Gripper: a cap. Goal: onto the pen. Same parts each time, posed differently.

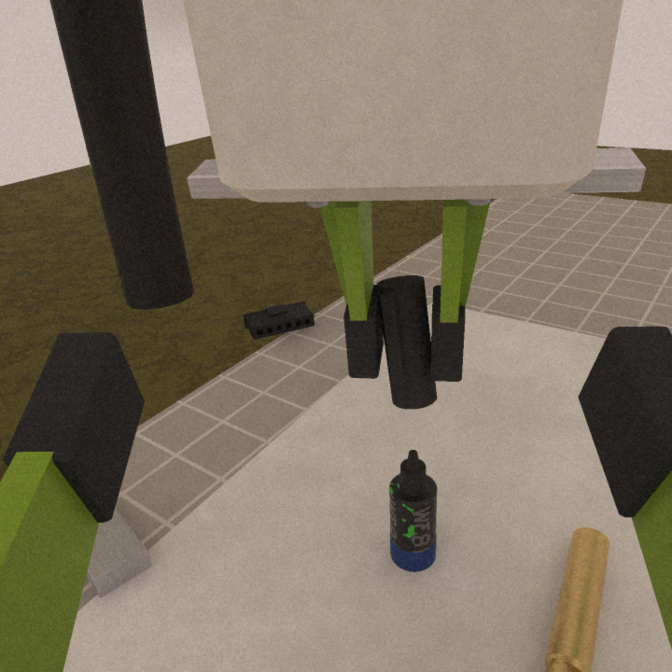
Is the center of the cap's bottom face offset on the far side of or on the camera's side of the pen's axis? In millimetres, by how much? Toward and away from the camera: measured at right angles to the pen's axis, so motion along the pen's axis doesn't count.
4.7 mm to the far side
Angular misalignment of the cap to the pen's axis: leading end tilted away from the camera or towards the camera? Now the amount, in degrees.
10° towards
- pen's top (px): [413, 452]
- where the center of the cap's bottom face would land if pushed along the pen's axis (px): [414, 442]

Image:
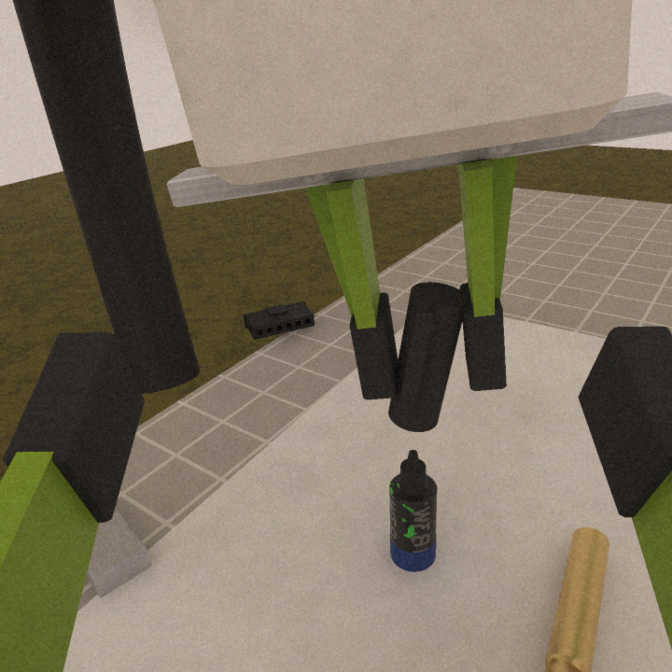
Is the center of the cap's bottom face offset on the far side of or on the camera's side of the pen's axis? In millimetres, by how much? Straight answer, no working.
13.1 mm to the camera's side
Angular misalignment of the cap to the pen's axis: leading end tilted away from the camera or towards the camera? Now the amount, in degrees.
1° away
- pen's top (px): [413, 452]
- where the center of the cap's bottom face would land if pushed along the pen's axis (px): [412, 481]

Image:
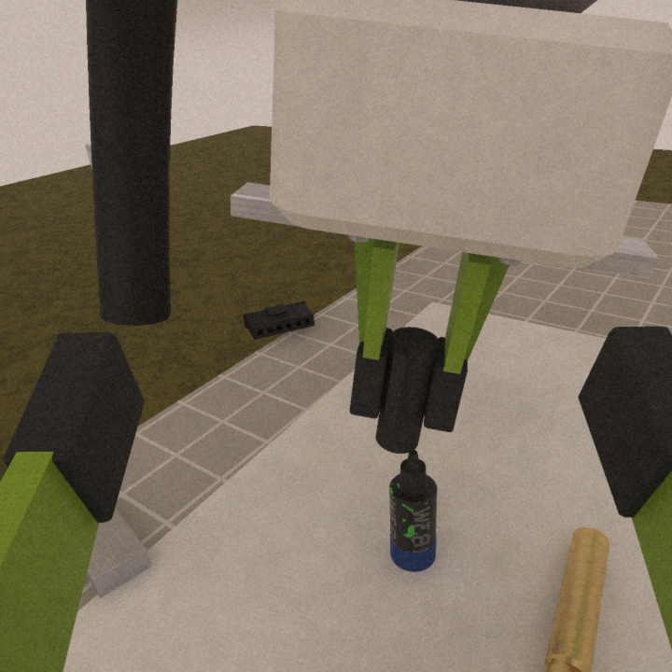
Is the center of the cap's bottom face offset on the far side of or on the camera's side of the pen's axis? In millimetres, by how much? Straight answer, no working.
3.7 mm to the far side
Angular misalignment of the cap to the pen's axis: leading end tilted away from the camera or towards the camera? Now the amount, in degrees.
0°
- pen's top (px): [413, 452]
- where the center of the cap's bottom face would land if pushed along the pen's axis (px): [396, 444]

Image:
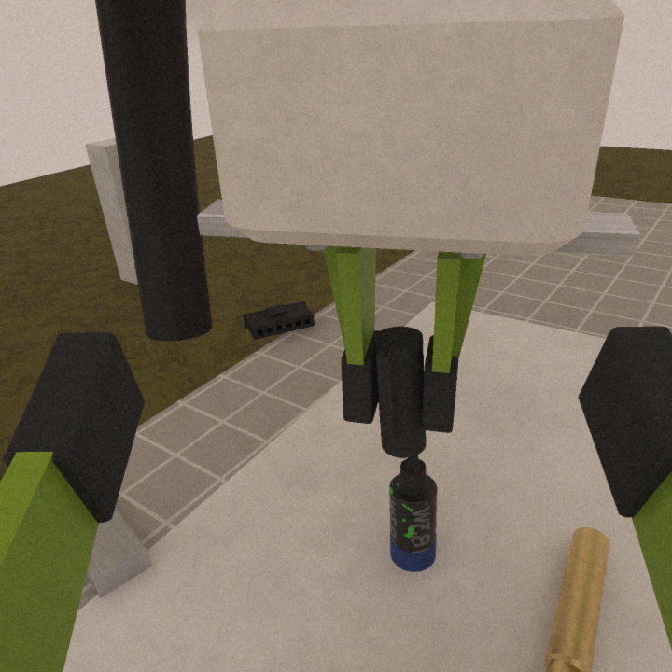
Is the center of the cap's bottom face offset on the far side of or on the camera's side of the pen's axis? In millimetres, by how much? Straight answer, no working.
0.8 mm to the camera's side
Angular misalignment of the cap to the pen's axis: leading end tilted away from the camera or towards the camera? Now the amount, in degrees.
2° towards
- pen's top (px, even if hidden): [413, 452]
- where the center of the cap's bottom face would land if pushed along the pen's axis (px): [403, 454]
